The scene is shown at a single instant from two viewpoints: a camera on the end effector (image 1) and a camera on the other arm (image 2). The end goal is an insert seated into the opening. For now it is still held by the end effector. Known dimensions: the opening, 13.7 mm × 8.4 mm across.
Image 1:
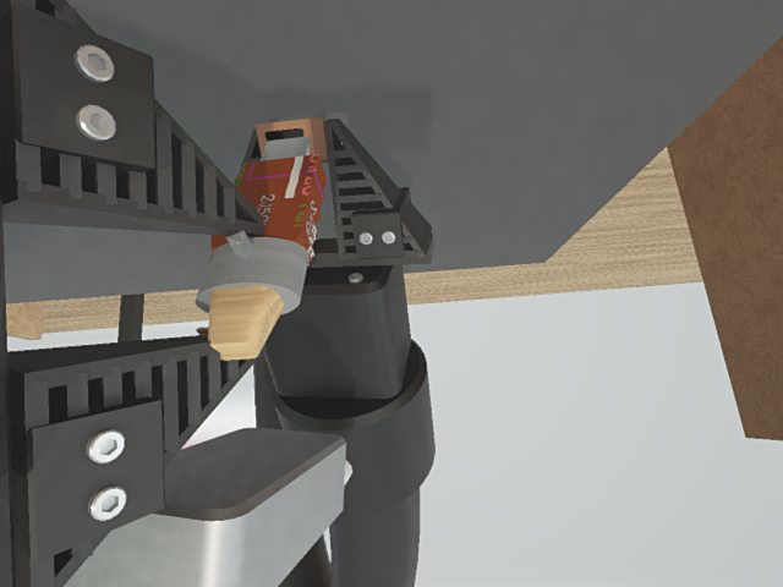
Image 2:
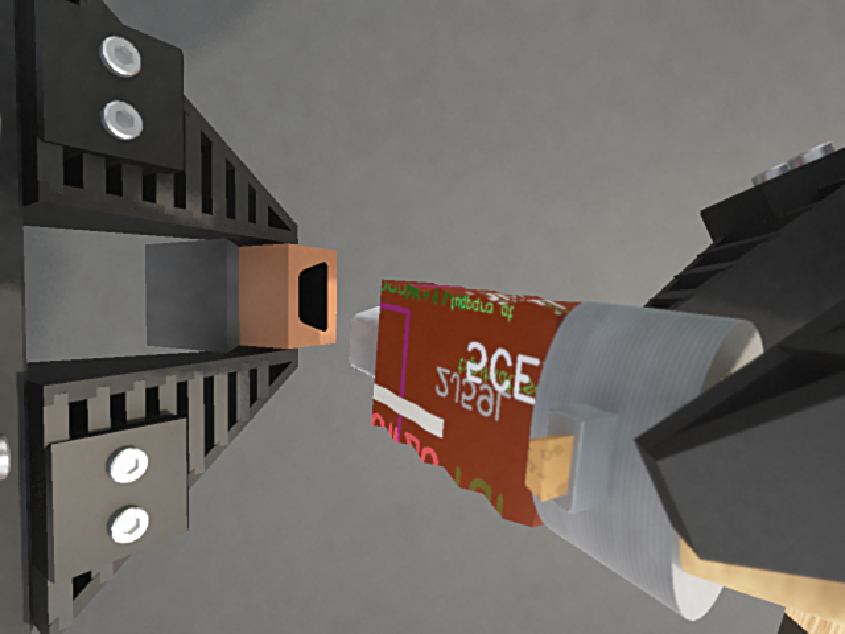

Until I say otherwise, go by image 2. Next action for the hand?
Swing the insert's rear end 7° toward the top of the picture and 28° further from the camera, pivoting on its leading end. Move the insert 7.4 mm toward the top of the picture and 1.2 mm further from the camera. Then slide it straight in.
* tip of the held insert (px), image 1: (291, 149)
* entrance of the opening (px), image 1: (285, 143)
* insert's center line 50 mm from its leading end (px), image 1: (255, 275)
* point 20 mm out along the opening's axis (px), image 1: (258, 148)
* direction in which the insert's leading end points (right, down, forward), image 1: [0.02, -0.77, 0.64]
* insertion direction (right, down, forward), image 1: [0.18, -0.38, 0.91]
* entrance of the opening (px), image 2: (314, 296)
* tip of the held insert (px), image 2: (369, 339)
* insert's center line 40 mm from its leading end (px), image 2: (542, 405)
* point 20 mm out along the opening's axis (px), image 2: (404, 297)
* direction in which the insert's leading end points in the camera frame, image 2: [-0.54, -0.13, 0.83]
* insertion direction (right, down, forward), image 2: [-0.88, -0.03, 0.48]
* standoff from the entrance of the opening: 13.8 mm
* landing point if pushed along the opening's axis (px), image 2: (308, 336)
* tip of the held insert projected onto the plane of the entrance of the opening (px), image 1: (308, 146)
